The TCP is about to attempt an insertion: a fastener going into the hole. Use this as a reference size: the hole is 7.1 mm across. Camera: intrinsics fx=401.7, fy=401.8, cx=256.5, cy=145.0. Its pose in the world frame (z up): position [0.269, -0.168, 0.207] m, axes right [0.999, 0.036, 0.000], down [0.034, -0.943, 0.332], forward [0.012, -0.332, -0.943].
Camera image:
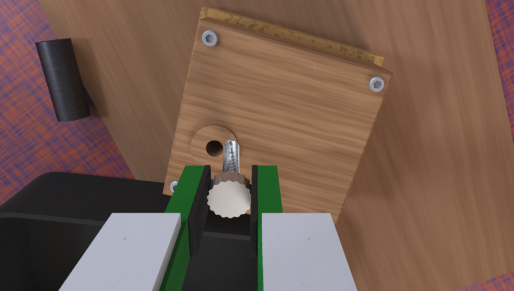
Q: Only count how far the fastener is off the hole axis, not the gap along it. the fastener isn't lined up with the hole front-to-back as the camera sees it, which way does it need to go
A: back, away from the camera
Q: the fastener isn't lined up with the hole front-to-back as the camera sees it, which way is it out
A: forward, toward the camera
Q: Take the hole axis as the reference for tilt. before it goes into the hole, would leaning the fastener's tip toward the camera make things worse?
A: yes
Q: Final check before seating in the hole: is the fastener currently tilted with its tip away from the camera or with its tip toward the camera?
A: It is tilted with its tip 8° toward the camera.
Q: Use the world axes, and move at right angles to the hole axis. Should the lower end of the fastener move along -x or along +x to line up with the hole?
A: -x
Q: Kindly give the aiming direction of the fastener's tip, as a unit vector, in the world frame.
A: [-0.05, 0.15, -0.99]
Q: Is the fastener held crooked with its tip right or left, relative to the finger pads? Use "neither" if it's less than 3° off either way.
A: neither
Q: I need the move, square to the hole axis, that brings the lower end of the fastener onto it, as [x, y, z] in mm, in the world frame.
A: [-7.0, -2.5, 0.0]
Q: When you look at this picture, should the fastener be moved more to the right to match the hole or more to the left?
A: left
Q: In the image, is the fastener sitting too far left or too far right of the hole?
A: Right
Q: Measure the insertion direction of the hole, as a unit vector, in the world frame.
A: [0.00, 0.00, -1.00]
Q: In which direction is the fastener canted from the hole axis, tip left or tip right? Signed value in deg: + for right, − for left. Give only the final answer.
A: -4
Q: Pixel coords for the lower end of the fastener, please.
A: (231, 146)
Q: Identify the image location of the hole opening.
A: (214, 148)
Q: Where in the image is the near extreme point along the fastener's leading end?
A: (233, 140)
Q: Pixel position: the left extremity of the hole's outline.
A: (206, 146)
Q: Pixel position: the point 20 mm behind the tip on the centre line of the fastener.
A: (230, 173)
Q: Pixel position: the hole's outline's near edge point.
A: (216, 140)
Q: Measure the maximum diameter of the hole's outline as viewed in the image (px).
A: 18
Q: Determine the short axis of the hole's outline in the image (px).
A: 16
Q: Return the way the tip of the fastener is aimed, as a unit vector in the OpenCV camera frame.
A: [-0.04, -0.47, 0.88]
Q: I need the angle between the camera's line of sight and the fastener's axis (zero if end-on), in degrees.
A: 28
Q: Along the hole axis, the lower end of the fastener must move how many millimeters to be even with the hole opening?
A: 3.8 mm
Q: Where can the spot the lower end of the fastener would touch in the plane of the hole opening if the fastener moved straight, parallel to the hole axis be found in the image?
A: (232, 143)
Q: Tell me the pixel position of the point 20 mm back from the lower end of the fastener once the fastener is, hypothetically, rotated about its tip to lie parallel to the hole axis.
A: (228, 165)
